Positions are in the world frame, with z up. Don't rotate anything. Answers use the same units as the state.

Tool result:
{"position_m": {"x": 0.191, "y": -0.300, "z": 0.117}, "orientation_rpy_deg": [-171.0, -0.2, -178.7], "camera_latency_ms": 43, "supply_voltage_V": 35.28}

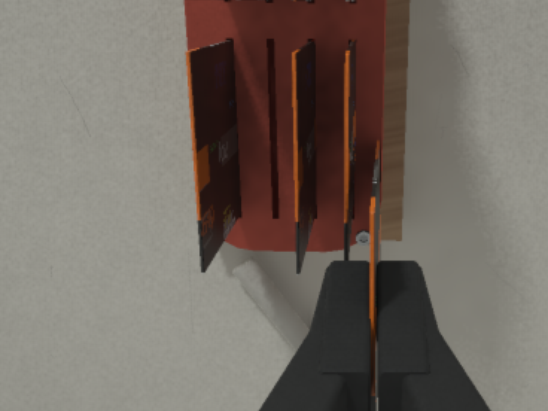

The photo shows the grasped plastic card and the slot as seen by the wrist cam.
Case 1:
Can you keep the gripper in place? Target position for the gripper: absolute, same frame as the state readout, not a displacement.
{"x": 0.191, "y": -0.300, "z": 0.117}
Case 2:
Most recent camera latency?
43 ms
